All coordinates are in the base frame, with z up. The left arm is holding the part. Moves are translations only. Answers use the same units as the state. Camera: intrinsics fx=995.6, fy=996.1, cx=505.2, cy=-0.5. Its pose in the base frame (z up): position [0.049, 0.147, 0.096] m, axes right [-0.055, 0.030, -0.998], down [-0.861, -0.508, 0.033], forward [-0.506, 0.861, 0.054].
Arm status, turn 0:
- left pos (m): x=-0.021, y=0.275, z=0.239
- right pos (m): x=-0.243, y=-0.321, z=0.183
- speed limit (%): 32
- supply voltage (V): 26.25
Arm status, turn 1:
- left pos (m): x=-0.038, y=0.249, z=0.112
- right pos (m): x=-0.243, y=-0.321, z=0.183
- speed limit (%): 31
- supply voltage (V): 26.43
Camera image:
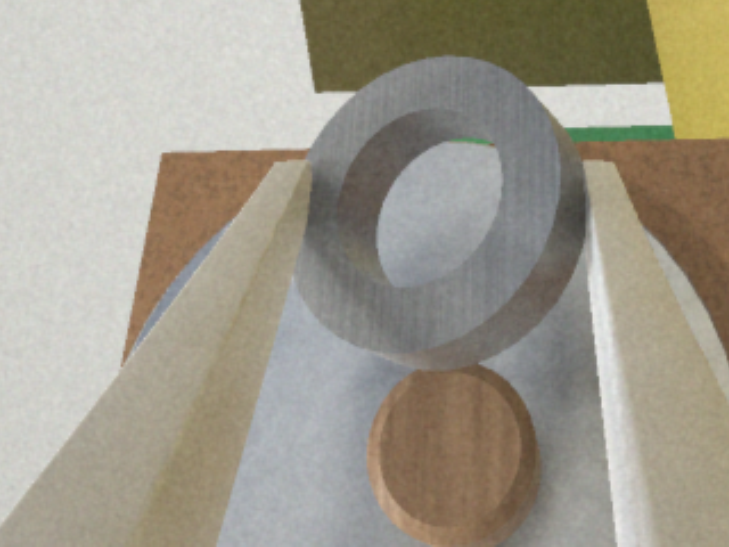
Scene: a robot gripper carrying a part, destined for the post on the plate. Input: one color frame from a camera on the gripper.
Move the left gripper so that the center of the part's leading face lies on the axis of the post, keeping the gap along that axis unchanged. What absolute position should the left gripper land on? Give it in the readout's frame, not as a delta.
x=-0.050, y=0.226, z=0.113
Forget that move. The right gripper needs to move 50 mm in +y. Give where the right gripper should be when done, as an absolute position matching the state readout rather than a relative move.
x=-0.243, y=-0.271, z=0.183
